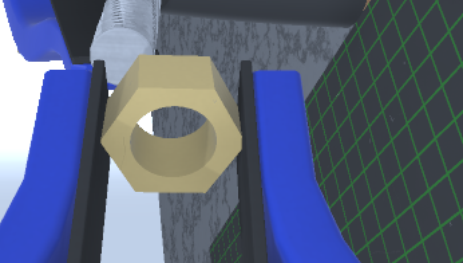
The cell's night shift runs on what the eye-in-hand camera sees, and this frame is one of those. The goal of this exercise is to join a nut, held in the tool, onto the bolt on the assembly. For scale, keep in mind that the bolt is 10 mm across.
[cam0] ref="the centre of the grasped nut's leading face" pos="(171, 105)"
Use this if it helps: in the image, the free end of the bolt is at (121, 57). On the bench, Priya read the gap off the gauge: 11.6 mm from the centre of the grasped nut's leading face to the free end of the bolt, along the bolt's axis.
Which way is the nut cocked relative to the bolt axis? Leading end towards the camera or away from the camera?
towards

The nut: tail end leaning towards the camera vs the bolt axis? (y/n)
no

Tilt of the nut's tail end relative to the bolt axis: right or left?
right

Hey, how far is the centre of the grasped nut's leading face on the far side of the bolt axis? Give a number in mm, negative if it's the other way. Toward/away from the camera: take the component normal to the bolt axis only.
0.9

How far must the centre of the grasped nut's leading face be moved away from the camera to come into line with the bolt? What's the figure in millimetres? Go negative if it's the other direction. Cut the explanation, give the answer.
-0.9
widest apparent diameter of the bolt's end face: 64 px
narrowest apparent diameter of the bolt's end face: 58 px
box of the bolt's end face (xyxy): [90, 28, 153, 86]
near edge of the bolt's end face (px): (125, 28)
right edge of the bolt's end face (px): (153, 62)
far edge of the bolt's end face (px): (118, 86)
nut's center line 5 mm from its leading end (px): (172, 126)
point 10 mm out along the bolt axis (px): (115, 86)
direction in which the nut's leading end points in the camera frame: [-0.06, -0.47, 0.88]
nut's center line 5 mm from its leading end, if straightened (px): (170, 123)
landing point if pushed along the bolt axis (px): (173, 70)
